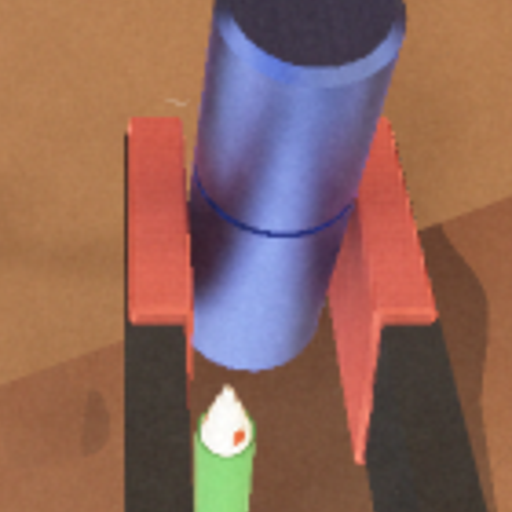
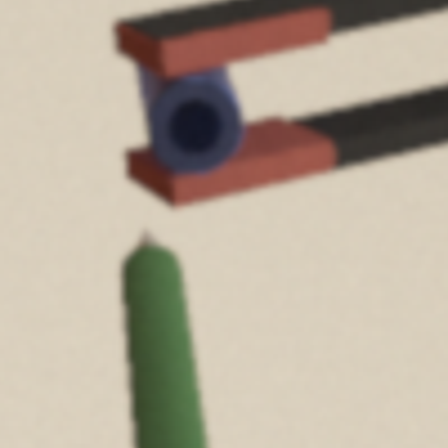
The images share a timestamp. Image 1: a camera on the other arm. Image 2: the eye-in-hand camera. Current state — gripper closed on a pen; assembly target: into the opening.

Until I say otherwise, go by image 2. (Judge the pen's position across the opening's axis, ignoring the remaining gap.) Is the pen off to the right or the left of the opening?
It's off to the left.
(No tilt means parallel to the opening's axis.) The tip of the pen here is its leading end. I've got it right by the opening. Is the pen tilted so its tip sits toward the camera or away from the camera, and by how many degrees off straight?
Tip toward the camera, 4°
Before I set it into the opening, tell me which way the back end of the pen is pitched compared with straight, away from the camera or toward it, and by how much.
Away from the camera by 4°
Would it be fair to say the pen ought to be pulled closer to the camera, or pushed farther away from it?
pulled
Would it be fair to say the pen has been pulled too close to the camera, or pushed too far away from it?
pushed
